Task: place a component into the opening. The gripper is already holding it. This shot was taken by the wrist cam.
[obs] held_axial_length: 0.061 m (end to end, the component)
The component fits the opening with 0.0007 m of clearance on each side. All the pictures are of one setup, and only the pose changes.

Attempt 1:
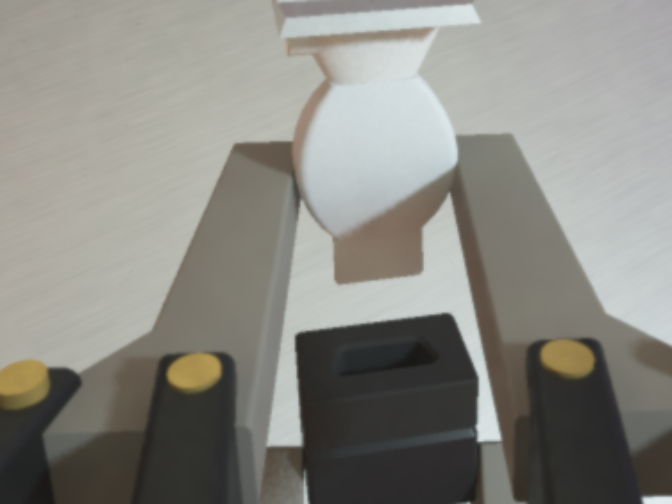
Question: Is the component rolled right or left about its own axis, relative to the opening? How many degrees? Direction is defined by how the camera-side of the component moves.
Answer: 0°
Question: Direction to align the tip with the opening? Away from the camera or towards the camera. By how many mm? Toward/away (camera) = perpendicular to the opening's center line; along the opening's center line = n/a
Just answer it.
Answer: Towards, 5 mm
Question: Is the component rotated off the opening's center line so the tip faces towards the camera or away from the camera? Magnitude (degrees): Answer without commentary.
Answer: 0°
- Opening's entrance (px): (383,354)
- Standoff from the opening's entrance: 11 mm

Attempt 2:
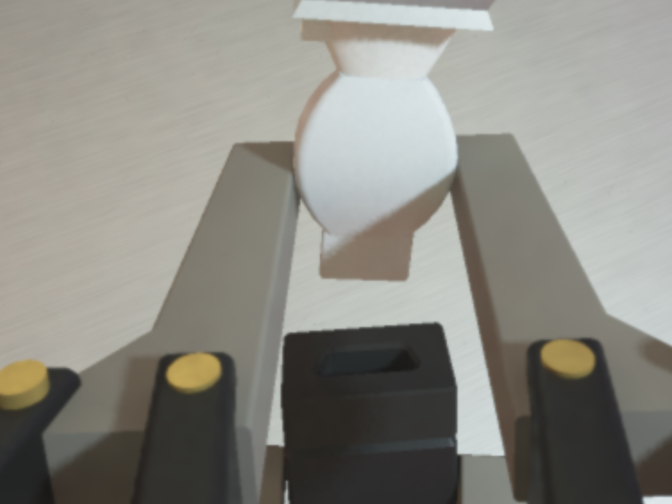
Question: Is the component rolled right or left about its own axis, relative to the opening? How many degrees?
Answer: 0°
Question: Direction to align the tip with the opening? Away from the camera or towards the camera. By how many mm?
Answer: Towards, 3 mm
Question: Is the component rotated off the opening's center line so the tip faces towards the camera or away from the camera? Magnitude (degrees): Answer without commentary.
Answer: 0°
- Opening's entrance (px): (366,358)
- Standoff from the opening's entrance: 13 mm

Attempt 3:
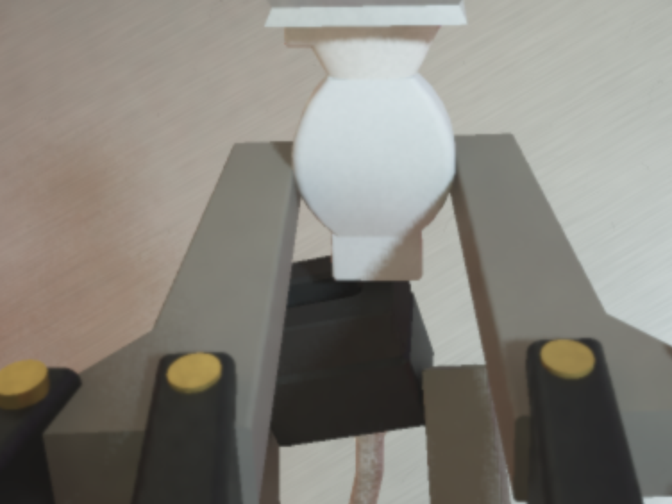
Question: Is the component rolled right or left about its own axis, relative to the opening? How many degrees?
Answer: Right, 3°
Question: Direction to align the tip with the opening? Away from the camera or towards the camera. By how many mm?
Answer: Away, 5 mm
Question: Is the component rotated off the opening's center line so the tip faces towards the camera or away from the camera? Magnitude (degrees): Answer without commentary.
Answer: Towards, 1°
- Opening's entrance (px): (315,288)
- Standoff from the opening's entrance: 2 mm

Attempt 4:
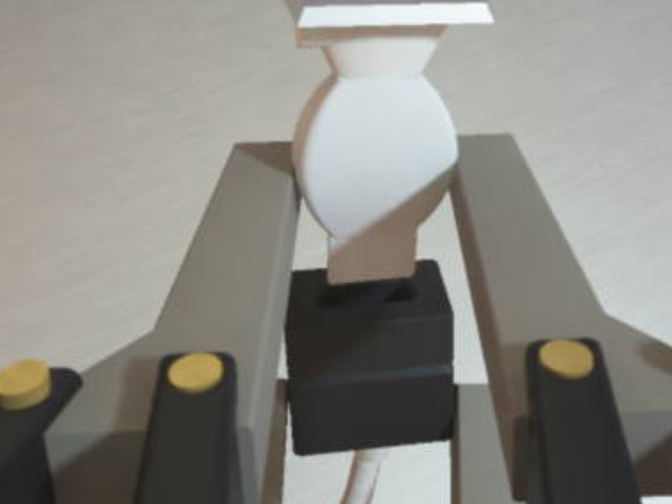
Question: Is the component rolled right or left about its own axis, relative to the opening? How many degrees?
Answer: Right, 8°
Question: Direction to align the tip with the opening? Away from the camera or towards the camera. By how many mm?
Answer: Away, 4 mm
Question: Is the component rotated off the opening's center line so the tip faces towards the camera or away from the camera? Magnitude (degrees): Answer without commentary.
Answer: 0°
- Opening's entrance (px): (365,291)
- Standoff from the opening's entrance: 6 mm

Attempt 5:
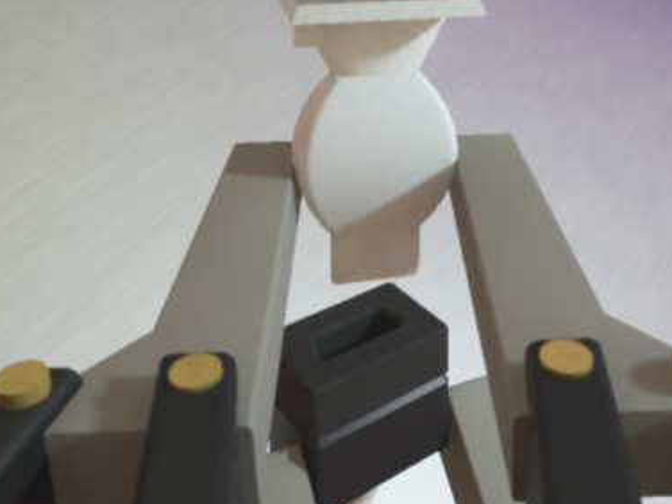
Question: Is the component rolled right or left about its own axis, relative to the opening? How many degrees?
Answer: Left, 21°
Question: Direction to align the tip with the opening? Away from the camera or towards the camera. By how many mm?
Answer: Away, 2 mm
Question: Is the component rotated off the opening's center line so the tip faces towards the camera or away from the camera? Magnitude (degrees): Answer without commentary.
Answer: Towards, 2°
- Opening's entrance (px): (354,330)
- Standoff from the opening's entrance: 11 mm

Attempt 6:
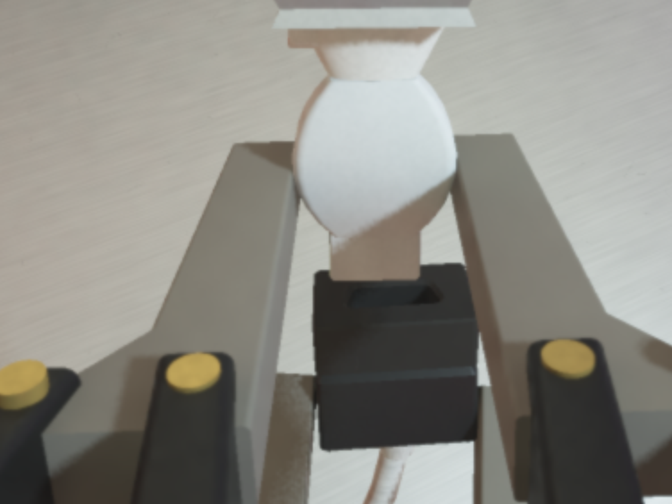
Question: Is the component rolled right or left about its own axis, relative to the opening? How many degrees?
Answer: Left, 2°
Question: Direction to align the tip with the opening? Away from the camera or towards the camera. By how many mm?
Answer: Away, 6 mm
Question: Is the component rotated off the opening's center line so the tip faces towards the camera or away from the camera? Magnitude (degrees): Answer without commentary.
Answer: Away, 1°
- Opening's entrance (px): (392,292)
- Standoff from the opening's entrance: 7 mm
